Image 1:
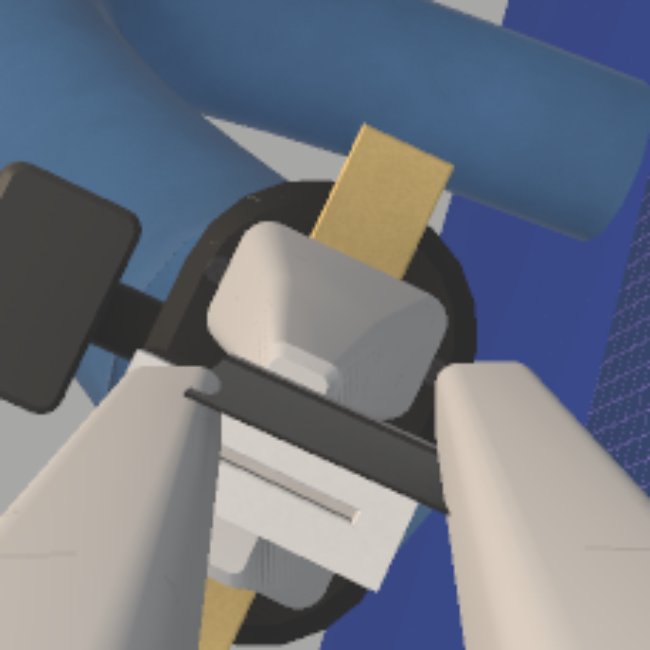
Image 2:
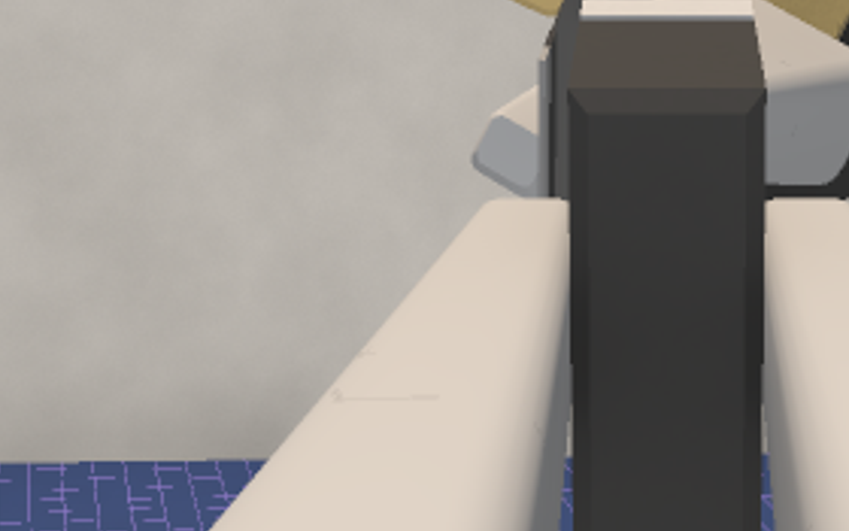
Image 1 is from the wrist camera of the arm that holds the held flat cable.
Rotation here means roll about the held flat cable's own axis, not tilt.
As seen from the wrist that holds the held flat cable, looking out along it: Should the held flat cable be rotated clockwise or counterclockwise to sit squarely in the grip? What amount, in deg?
25° counterclockwise
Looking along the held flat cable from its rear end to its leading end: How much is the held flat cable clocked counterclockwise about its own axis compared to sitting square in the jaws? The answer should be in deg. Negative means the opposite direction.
-25
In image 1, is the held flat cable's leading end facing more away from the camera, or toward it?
Away
